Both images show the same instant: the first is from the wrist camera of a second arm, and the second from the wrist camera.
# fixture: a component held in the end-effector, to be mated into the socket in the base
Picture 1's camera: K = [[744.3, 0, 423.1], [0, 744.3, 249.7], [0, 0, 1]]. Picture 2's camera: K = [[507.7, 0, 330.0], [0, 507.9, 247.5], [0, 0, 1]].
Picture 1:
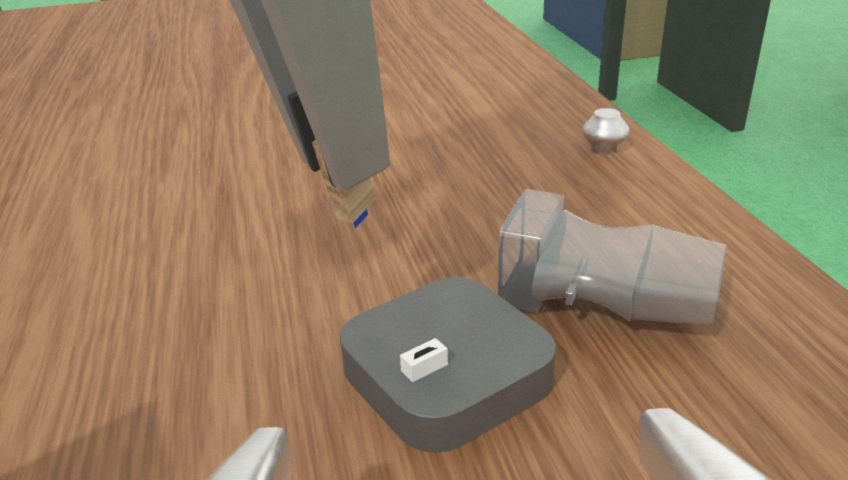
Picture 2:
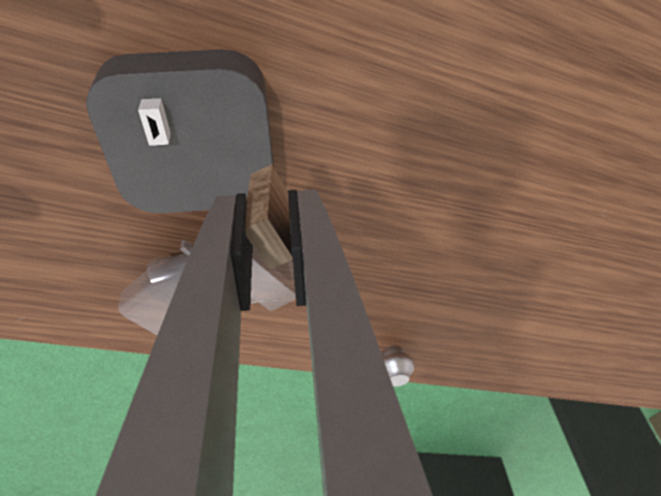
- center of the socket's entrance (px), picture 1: (423, 351)
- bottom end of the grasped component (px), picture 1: (359, 221)
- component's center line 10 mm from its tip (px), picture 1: (352, 194)
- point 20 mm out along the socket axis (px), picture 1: (420, 294)
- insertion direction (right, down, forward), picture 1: [0.04, 0.84, 0.54]
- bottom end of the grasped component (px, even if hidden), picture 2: (273, 179)
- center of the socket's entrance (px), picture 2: (153, 127)
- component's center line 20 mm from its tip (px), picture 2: (270, 218)
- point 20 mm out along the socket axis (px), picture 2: (143, 167)
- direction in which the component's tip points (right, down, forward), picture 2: [-0.06, -0.58, 0.81]
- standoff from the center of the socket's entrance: 25.9 mm
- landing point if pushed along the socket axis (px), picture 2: (271, 127)
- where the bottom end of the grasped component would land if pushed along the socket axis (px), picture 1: (366, 291)
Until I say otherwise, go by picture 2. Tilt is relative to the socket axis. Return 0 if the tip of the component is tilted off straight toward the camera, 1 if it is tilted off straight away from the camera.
1
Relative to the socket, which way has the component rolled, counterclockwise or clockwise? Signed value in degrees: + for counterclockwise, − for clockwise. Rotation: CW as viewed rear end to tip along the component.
24
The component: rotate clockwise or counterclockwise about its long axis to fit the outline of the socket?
clockwise
